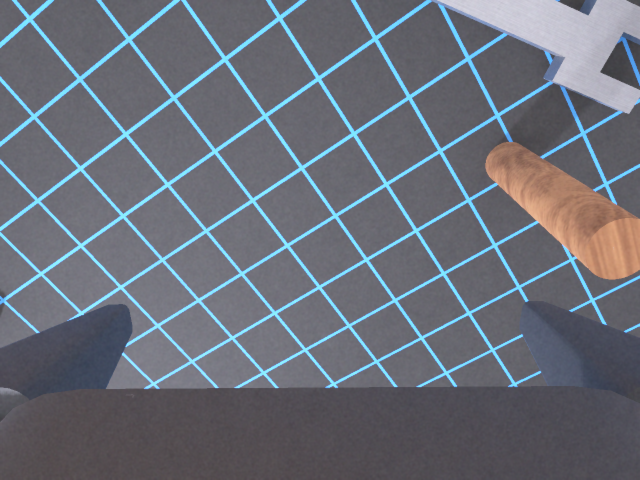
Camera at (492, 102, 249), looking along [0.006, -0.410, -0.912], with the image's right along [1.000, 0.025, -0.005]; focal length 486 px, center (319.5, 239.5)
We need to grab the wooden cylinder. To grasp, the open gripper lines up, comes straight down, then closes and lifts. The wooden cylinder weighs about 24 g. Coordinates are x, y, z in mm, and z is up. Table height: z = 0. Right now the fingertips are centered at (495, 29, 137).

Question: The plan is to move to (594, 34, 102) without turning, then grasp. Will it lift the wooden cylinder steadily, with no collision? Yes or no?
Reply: Yes
